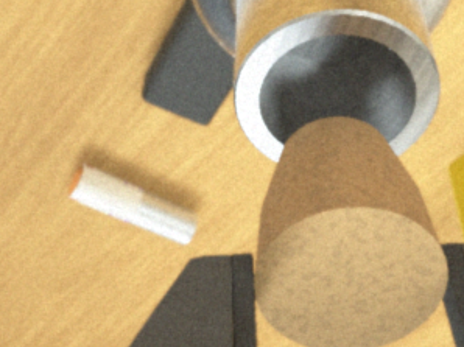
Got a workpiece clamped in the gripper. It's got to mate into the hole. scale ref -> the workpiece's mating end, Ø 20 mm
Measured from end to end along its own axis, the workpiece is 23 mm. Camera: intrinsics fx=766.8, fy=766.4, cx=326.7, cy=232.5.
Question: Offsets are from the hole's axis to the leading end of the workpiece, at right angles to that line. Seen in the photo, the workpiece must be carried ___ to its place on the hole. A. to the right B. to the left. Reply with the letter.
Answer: A
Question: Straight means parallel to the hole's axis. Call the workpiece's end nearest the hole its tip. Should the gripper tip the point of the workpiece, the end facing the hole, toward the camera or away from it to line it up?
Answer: Toward the camera
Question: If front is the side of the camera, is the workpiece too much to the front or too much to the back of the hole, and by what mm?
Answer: Too much to the back, 6.7 mm.
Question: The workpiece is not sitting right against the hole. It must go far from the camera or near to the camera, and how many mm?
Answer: Near to the camera, by 6.7 mm.
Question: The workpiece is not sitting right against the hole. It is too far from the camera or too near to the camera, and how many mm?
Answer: Too far from the camera, by 6.7 mm.
